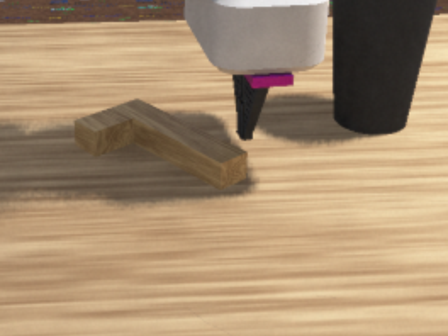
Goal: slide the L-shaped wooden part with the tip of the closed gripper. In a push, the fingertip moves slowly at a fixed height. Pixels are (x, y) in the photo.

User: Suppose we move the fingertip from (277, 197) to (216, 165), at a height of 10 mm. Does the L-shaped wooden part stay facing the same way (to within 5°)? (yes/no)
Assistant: yes

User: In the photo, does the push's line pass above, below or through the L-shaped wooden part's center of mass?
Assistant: Through it

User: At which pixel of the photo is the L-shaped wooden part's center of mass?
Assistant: (159, 138)

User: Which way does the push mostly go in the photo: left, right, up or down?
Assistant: left
